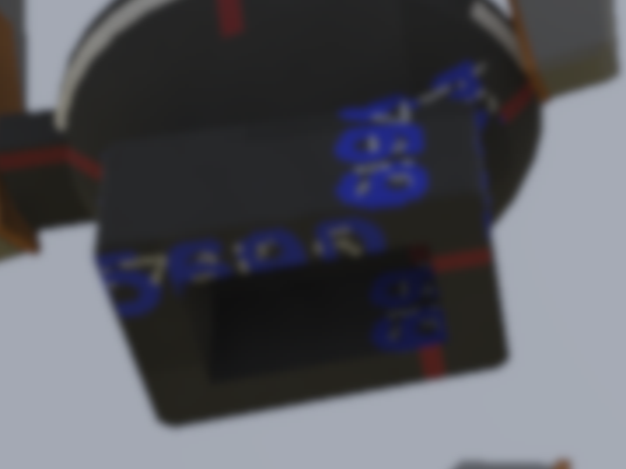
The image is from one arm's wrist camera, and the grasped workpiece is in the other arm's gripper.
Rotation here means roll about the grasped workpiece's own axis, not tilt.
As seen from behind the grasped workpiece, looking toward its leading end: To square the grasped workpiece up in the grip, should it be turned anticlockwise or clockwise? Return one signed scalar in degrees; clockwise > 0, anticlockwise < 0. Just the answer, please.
11
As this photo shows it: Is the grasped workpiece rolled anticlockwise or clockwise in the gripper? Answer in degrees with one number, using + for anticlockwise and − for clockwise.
-11
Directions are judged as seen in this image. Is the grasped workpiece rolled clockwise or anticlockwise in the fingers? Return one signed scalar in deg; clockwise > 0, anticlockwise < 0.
11
